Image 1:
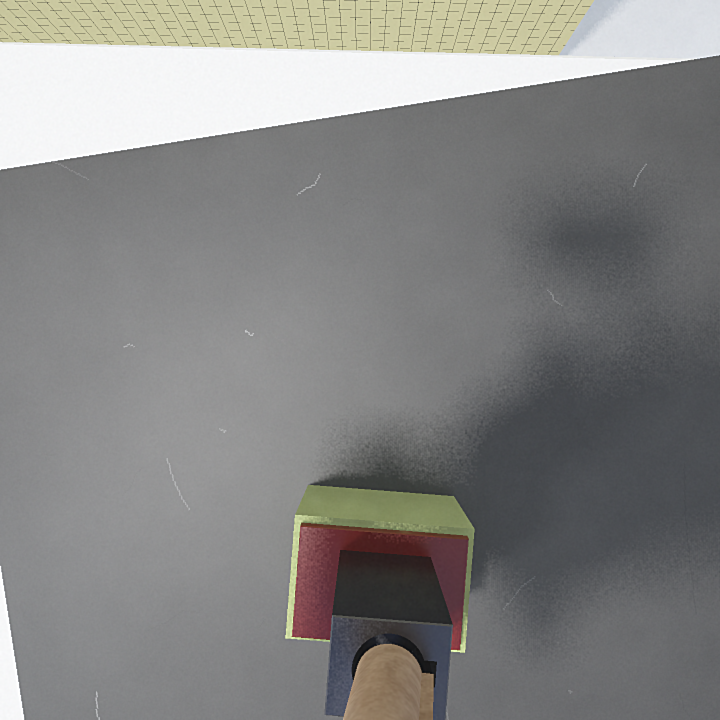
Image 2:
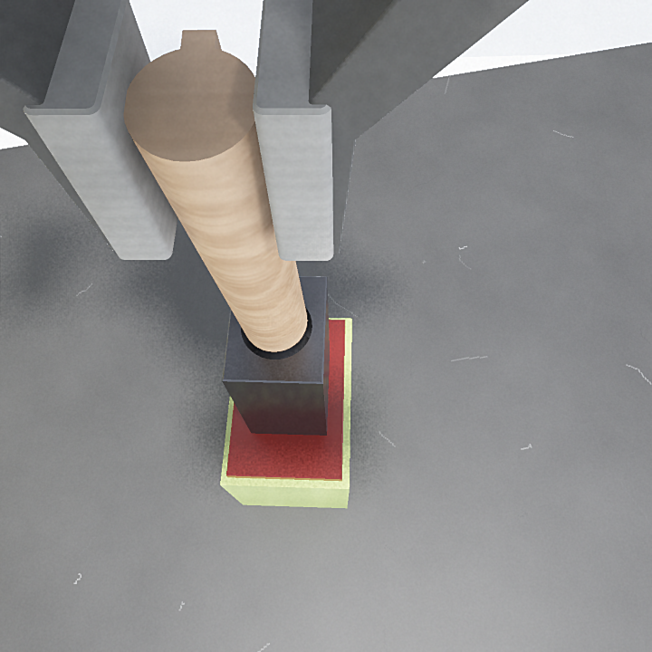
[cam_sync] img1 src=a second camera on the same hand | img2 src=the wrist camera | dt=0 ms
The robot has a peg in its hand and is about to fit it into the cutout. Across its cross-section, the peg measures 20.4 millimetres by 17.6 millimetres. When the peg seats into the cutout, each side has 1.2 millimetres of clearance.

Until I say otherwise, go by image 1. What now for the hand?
Swing the peg's back end 7° to the right, pivoting on its tip. Then slide it straight in.
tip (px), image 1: [389, 677]
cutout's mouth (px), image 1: [388, 670]
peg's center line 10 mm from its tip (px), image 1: [385, 696]
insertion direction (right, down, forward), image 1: [0.01, 0.00, 1.00]
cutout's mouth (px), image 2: [276, 326]
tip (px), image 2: [275, 320]
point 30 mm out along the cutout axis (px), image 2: [263, 272]
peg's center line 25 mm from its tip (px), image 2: [262, 287]
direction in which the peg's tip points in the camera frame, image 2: [0.04, 0.31, 0.95]
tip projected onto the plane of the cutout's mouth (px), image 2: [276, 326]
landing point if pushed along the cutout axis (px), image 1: [388, 670]
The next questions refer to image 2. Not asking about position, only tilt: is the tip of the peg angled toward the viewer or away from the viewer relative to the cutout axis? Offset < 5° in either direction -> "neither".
away
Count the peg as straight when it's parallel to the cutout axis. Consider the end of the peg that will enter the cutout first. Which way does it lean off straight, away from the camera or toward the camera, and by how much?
Away from the camera, 6°
